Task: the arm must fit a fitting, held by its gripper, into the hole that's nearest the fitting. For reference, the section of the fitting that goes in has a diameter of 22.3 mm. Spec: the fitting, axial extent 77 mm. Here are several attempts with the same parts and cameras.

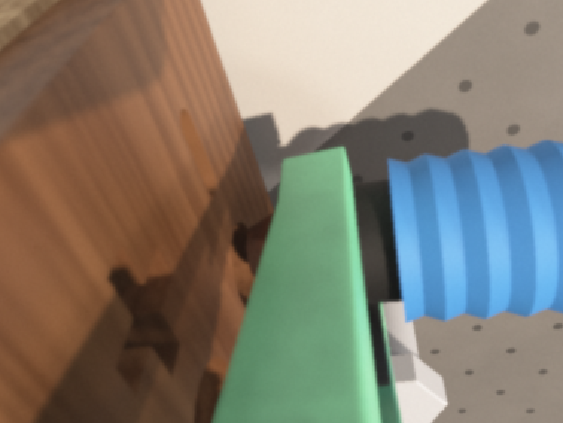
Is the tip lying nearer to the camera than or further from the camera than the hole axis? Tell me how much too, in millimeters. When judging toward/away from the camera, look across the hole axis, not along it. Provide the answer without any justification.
Further, 3 mm

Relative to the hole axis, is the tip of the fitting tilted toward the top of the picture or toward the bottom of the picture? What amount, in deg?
Up, 4°

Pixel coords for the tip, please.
[253, 251]

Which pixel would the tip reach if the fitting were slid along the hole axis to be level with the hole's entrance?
[248, 252]

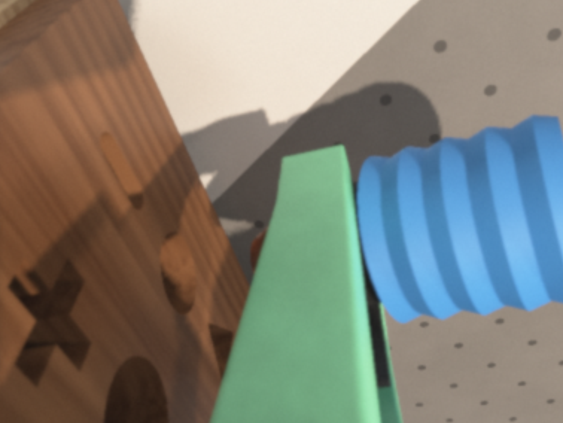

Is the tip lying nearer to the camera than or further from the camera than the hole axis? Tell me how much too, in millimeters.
Further, 3 mm

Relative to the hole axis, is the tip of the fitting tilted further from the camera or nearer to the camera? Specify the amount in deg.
Further, 17°

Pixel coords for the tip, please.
[263, 260]

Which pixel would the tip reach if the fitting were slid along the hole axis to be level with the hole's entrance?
[184, 274]

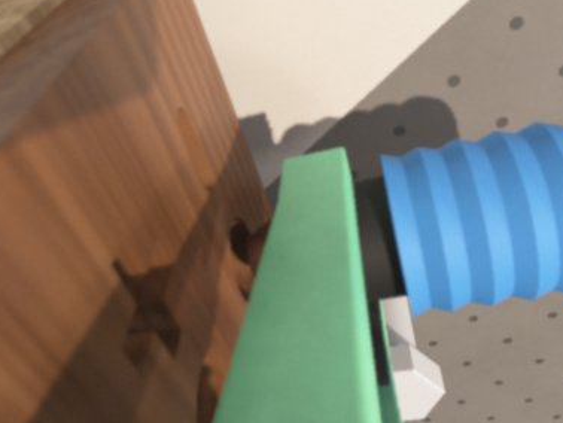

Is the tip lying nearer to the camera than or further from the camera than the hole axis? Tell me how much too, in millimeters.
0 mm

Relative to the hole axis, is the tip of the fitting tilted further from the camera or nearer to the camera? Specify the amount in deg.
0°

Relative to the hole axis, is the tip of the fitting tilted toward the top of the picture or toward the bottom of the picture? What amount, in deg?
0°

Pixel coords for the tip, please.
[255, 259]

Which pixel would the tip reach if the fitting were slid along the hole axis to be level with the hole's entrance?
[245, 261]

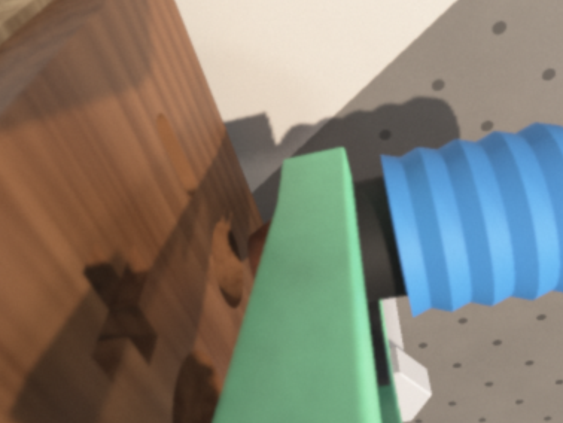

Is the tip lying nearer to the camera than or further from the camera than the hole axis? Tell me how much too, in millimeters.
0 mm

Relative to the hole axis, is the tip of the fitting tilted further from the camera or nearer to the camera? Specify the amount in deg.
0°

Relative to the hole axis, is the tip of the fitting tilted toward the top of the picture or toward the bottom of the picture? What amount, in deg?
0°

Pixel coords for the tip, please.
[255, 259]

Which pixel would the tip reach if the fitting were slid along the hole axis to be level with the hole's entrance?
[228, 264]

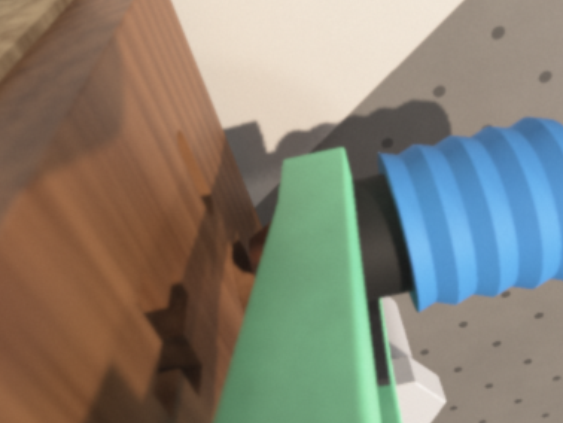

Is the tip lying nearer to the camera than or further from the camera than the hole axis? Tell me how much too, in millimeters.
Further, 1 mm

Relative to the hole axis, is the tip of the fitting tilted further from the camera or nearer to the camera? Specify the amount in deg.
Nearer, 1°

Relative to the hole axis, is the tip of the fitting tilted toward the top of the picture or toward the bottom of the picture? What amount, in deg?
Up, 1°

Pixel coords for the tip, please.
[255, 263]

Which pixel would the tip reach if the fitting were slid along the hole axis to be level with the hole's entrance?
[243, 266]

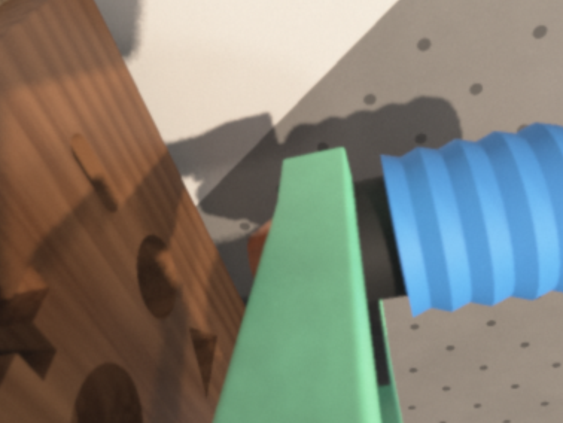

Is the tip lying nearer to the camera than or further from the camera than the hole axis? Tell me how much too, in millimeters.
0 mm

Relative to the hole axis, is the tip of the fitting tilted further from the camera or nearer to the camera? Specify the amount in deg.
0°

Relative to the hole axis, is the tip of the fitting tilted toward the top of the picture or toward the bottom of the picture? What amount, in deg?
0°

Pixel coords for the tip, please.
[255, 259]

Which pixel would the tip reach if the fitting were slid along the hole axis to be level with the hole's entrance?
[158, 277]

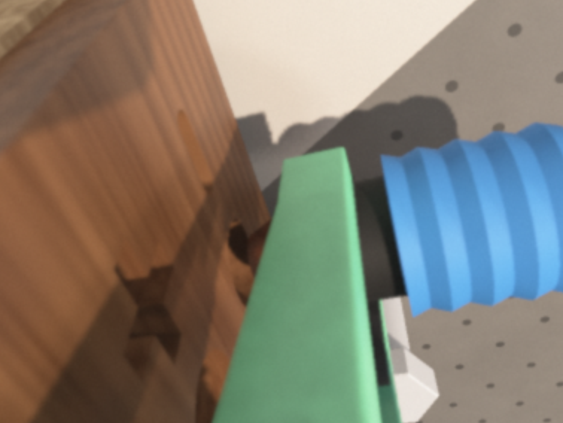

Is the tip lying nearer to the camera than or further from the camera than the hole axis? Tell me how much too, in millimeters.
0 mm

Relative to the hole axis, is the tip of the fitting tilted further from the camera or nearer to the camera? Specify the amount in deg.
Further, 1°

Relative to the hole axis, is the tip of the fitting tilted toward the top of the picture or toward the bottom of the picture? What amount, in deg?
Down, 1°

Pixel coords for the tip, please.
[255, 259]

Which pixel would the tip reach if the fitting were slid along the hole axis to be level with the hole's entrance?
[242, 261]

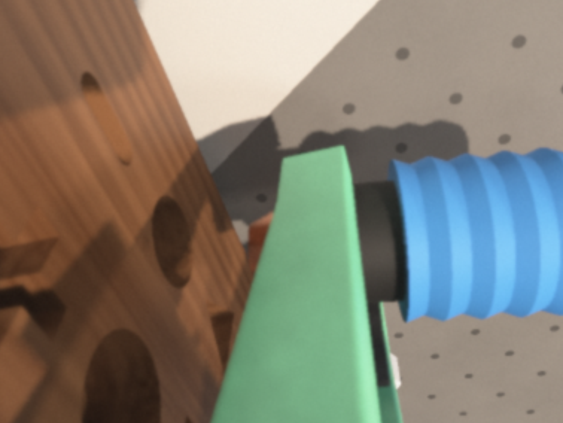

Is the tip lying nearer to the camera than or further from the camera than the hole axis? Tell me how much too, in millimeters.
Further, 9 mm

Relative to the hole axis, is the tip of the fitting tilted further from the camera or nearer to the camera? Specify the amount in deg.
Nearer, 6°

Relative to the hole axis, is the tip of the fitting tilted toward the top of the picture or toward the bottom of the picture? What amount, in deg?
Up, 7°

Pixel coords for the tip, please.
[252, 249]

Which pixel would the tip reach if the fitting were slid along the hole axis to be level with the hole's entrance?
[192, 260]
